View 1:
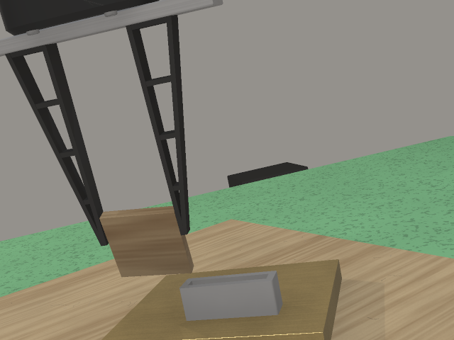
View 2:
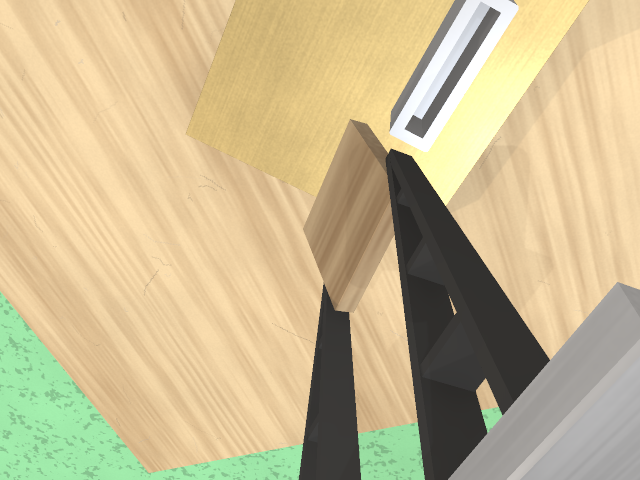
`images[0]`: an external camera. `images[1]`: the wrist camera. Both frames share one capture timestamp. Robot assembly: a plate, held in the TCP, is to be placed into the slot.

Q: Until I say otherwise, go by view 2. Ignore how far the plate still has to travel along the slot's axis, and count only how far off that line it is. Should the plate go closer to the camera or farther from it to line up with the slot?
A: Closer

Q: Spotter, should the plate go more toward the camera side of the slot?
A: Yes

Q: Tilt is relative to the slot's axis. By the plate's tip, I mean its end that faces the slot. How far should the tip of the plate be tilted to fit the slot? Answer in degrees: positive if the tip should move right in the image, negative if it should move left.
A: +21°

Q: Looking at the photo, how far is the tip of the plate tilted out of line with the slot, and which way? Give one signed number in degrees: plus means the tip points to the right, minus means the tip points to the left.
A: -21°

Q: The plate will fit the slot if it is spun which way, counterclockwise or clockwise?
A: clockwise

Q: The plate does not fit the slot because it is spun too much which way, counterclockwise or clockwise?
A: counterclockwise

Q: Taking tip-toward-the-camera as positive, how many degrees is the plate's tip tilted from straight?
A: 4 degrees

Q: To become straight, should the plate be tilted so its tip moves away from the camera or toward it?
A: It should be tilted so its tip moves away from the camera.

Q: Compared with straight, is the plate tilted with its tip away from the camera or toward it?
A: It's tilted with its tip toward the camera.

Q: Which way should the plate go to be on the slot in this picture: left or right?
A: right
